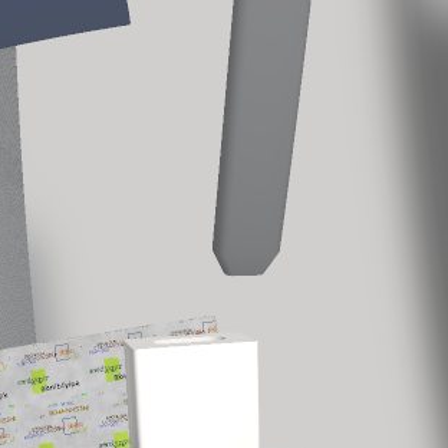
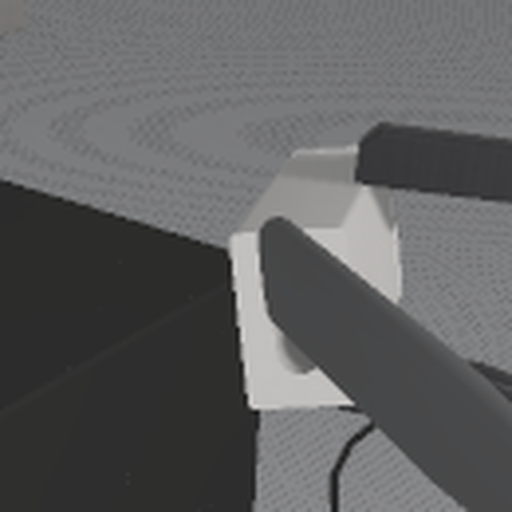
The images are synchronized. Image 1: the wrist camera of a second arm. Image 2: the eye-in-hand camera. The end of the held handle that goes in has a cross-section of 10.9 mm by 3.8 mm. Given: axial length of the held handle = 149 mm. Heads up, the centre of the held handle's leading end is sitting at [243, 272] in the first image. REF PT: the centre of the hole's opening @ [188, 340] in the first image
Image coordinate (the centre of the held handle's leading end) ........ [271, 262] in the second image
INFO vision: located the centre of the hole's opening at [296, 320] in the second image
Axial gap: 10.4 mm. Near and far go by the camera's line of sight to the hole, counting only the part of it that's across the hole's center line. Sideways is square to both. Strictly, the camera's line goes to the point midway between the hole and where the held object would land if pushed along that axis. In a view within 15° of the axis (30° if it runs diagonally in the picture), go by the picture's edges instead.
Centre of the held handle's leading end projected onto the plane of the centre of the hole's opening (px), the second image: [288, 234]
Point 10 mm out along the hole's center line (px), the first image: [186, 277]
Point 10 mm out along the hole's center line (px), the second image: [280, 350]
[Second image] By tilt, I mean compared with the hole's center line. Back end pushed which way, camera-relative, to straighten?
Away from the camera.
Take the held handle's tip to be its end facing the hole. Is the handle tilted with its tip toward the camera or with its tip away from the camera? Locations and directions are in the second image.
It's tilted 15° with its tip away from the camera.
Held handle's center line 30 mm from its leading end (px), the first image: [263, 89]
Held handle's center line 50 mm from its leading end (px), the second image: [435, 409]
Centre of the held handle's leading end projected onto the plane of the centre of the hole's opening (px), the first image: [245, 336]
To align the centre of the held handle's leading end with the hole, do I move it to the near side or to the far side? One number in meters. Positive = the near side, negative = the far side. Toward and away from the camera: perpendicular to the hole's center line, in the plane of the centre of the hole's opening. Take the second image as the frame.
-0.0078
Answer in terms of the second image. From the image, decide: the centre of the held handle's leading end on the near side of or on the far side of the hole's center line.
Near side
